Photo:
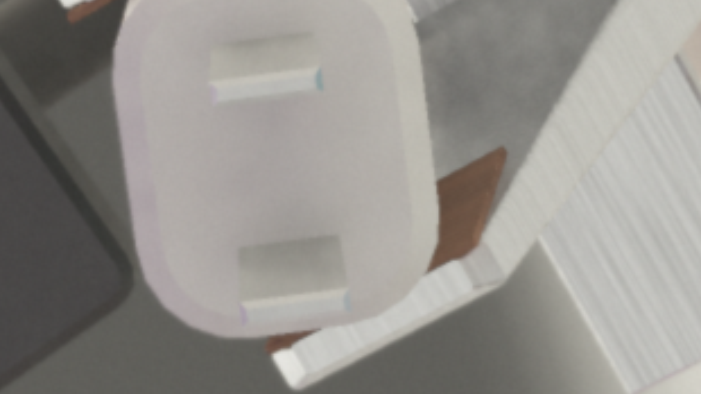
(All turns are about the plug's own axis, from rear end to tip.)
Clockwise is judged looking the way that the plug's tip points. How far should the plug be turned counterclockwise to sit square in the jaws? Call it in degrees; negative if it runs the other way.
-23
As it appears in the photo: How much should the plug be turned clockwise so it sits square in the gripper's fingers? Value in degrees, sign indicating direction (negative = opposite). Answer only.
-23
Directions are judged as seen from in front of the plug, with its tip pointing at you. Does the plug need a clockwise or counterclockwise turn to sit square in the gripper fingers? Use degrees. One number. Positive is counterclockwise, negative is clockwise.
23
